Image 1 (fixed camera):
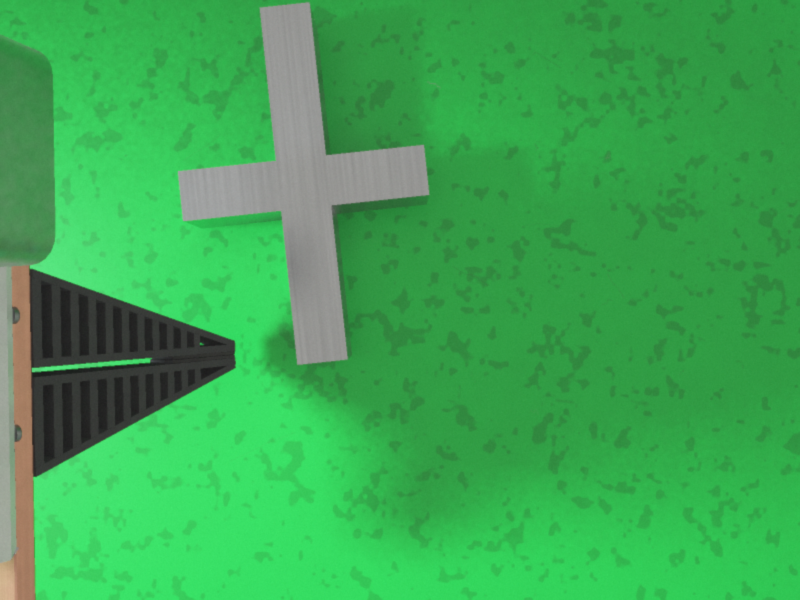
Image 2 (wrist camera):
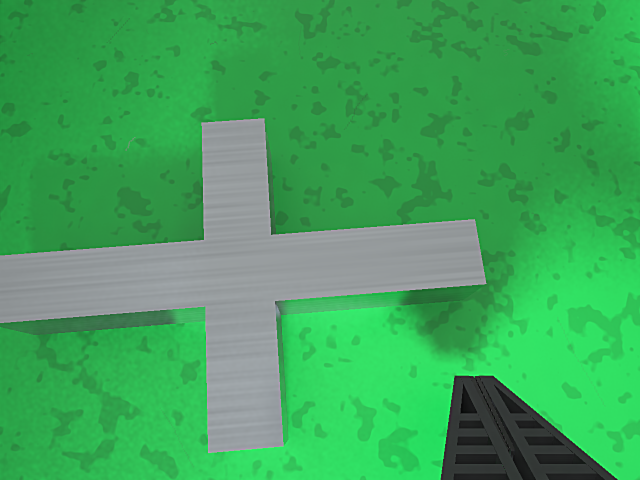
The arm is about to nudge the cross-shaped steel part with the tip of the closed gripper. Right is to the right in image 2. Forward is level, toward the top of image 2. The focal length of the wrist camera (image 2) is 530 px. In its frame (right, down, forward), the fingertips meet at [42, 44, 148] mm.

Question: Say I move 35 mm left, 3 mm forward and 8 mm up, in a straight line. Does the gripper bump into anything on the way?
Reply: No

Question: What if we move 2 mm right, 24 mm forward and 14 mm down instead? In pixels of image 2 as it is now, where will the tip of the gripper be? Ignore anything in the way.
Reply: [458, 316]
